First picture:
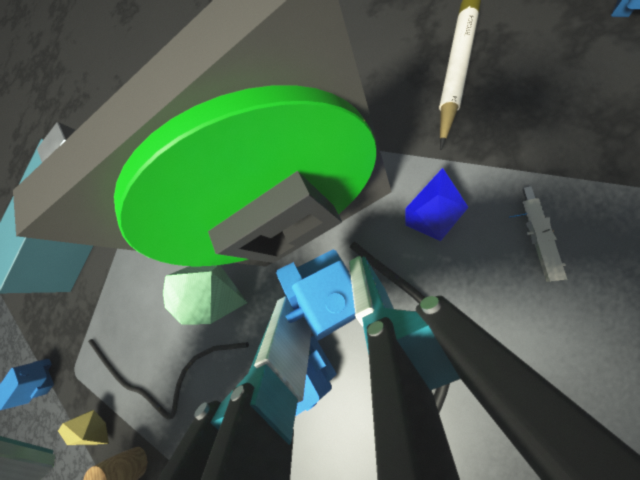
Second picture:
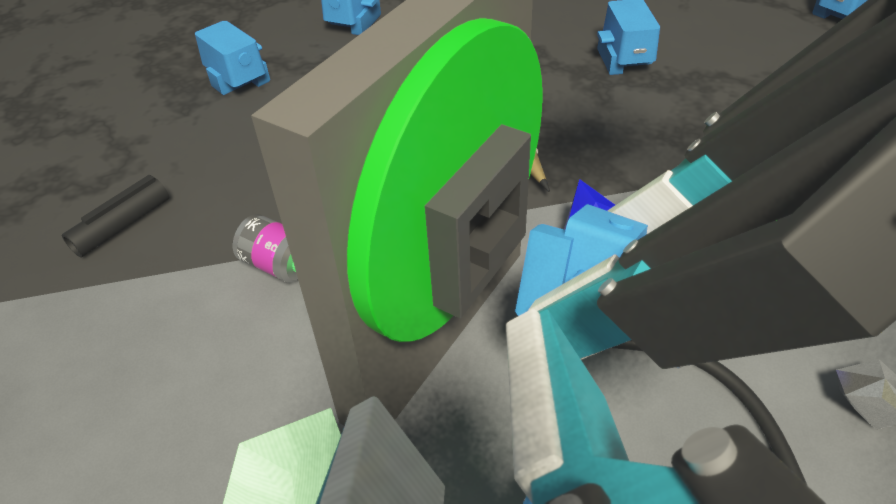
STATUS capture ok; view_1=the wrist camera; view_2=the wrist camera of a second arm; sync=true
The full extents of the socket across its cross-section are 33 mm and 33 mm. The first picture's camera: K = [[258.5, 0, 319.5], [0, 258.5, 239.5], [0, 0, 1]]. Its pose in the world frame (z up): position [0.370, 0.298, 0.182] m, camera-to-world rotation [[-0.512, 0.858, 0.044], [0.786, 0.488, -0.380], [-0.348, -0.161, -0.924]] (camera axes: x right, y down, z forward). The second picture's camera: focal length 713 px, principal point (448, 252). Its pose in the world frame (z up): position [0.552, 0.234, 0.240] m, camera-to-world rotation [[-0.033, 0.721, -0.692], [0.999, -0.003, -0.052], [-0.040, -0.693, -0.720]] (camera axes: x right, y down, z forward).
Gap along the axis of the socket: 15.7 mm
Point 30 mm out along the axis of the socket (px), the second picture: (578, 261)

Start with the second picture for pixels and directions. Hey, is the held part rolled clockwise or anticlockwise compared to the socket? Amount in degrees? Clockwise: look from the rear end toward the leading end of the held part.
Clockwise, 26.0°
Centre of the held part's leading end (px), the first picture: (307, 266)
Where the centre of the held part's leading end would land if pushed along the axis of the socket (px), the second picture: (496, 242)
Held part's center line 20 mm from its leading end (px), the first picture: (327, 303)

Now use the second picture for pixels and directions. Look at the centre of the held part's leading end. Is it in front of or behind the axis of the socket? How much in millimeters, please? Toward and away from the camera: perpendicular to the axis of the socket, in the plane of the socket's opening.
Behind, 5.4 mm

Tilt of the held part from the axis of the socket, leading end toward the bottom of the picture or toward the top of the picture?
Down

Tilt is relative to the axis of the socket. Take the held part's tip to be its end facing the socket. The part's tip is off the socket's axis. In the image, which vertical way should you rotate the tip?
Up
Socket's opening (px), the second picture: (495, 227)
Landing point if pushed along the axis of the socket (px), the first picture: (294, 238)
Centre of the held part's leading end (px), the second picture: (537, 259)
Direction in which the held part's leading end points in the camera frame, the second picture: [-0.89, -0.27, 0.38]
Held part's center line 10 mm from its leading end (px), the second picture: (566, 267)
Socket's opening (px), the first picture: (287, 236)
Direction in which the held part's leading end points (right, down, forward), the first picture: [-0.47, -0.80, 0.37]
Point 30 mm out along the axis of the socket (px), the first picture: (313, 294)

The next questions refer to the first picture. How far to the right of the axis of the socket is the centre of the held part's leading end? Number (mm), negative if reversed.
2.6

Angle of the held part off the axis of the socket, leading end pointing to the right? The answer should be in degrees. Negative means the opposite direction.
-3.9

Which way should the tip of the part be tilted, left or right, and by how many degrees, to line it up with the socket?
Right, 3.9 degrees
